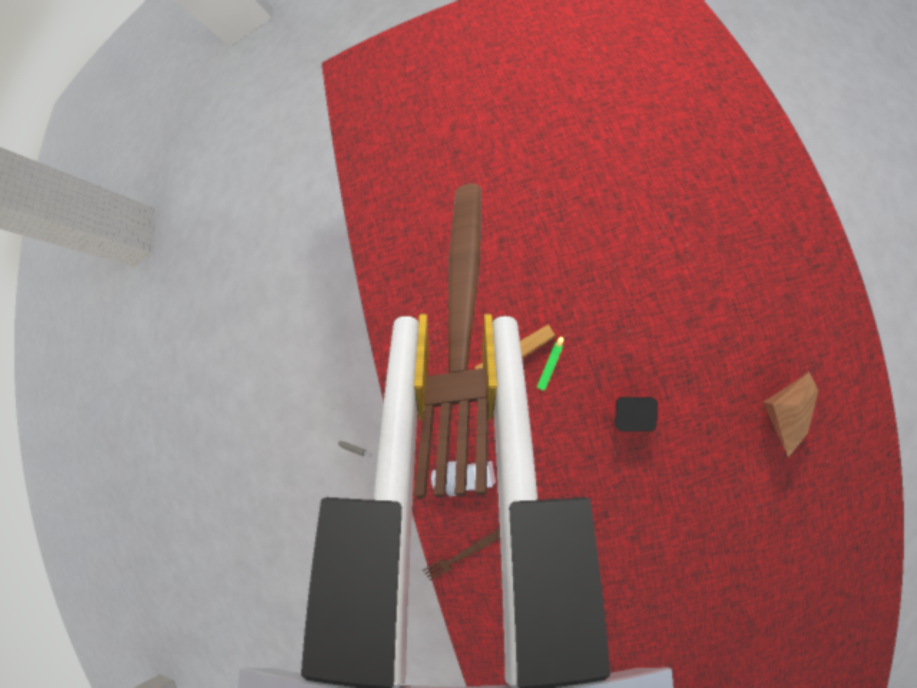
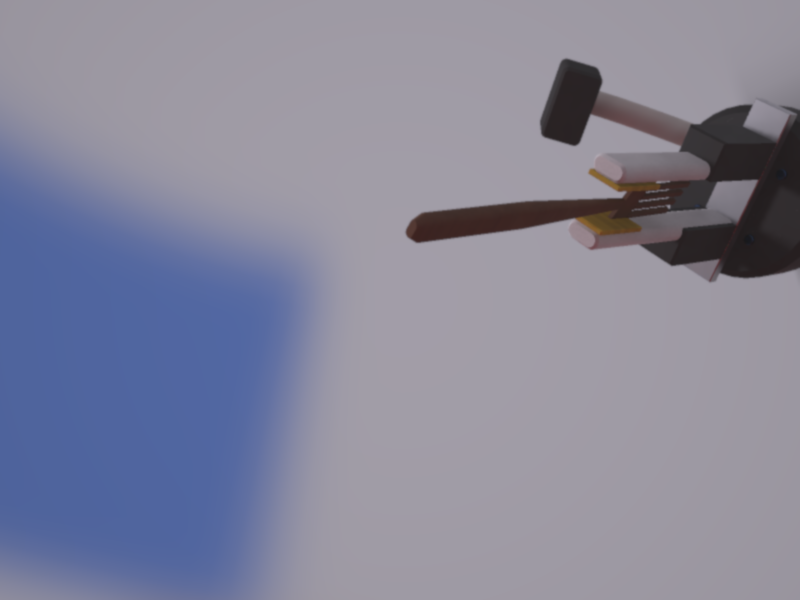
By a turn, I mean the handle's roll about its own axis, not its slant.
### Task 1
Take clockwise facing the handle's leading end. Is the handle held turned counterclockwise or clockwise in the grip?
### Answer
Clockwise
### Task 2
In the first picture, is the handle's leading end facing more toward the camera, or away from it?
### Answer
Away
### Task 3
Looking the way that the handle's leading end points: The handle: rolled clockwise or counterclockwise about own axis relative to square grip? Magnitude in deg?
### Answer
Counterclockwise, 18.2°
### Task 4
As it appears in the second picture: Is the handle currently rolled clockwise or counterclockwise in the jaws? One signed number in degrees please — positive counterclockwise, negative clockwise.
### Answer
-18.2
